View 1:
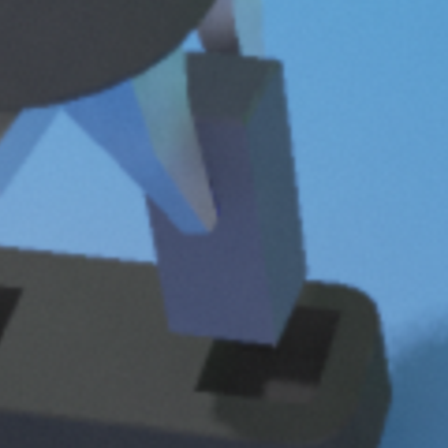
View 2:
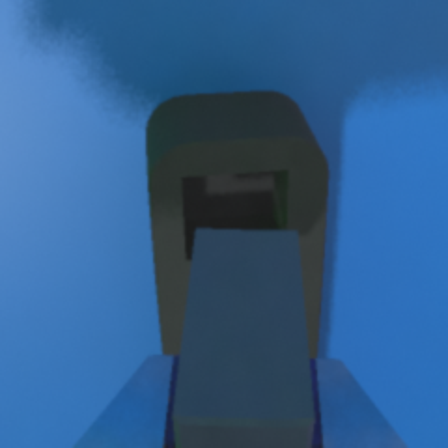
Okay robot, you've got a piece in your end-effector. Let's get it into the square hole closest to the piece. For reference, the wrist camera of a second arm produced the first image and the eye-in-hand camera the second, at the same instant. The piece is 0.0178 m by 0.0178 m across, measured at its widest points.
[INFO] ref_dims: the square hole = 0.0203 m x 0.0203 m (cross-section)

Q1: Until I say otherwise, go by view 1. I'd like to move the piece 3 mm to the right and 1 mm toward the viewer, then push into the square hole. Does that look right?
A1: No. Swing the piece's rear end 4° to the left and 9° toward the viewer, pivoting on its leading end. Then make that move, and guide it straight in.

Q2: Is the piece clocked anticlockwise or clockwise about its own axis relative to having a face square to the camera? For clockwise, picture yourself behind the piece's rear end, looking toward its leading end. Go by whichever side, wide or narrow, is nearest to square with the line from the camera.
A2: Clockwise
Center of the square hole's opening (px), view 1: (269, 350)
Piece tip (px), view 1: (240, 305)
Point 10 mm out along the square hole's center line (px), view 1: (261, 312)
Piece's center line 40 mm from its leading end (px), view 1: (210, 107)
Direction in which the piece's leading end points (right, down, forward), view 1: [-0.01, 0.79, 0.61]
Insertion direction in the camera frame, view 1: [0.01, 0.68, 0.73]
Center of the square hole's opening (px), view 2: (235, 217)
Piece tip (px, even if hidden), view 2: (246, 265)
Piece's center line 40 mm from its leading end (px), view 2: (243, 435)
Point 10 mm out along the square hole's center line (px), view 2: (243, 247)
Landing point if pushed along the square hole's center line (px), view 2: (237, 230)
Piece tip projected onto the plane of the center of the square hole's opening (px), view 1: (251, 349)
